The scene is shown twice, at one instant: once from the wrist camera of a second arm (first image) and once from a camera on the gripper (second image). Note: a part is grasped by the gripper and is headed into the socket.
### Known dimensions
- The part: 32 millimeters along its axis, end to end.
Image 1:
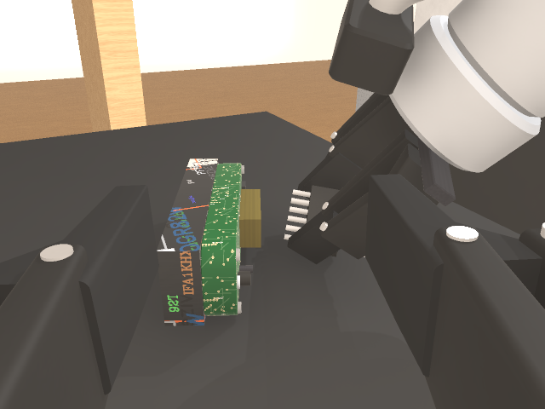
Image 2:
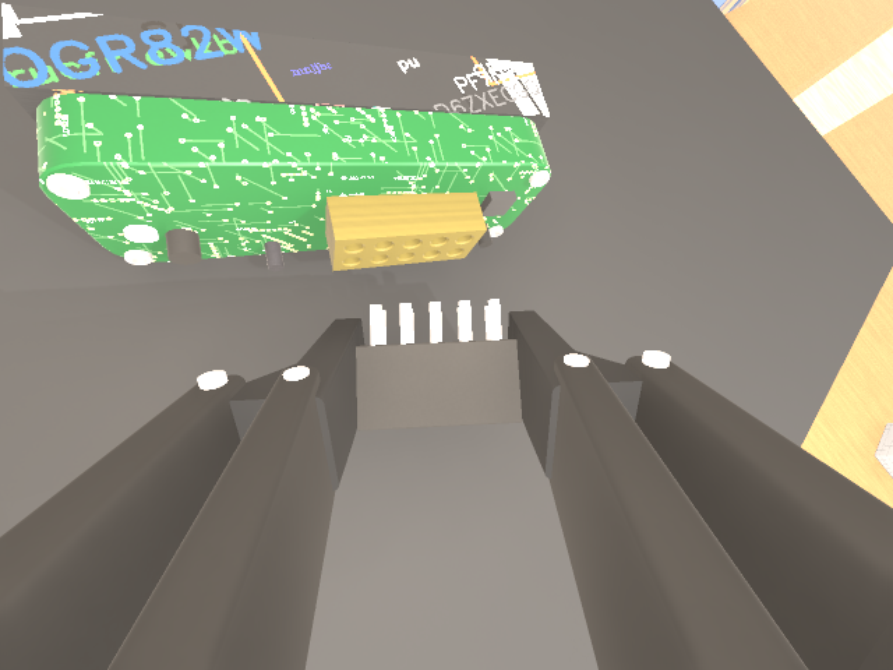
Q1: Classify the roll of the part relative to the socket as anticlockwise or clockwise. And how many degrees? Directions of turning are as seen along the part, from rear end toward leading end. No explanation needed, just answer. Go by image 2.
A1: 17.9 degrees anticlockwise
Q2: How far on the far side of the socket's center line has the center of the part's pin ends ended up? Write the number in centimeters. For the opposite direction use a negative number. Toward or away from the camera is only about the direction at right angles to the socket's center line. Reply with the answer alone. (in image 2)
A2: 0.09
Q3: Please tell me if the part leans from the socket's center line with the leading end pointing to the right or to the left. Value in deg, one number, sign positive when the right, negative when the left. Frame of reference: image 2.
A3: 11.2
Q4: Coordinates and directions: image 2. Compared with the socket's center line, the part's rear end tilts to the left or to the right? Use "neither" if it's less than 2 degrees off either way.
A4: Left
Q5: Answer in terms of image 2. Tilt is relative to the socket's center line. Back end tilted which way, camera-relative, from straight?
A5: Away from the camera.
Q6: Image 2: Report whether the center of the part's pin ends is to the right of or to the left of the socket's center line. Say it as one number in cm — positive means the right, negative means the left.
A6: 0.33
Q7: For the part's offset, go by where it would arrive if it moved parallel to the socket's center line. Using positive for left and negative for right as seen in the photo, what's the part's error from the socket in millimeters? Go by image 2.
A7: -3.3 mm
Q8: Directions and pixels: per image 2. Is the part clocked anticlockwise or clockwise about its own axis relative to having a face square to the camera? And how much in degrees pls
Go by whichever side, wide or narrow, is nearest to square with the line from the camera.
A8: 0.0 degrees
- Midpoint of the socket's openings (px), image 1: (260, 216)
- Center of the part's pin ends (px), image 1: (288, 213)
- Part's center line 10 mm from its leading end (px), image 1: (304, 216)
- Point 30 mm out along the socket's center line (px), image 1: (309, 216)
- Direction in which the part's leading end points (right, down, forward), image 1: [-0.98, -0.18, 0.05]
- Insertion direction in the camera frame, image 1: [-1.00, 0.01, -0.04]
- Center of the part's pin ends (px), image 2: (435, 305)
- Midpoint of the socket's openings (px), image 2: (409, 250)
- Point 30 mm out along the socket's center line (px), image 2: (433, 350)
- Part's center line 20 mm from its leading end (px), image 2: (438, 377)
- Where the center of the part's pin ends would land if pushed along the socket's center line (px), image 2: (420, 249)
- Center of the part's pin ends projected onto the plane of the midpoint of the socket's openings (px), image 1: (260, 213)
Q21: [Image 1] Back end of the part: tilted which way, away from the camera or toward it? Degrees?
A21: Toward the camera, 5.0°
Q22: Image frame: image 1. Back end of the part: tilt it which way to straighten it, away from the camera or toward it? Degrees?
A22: Away from the camera, 5.0°
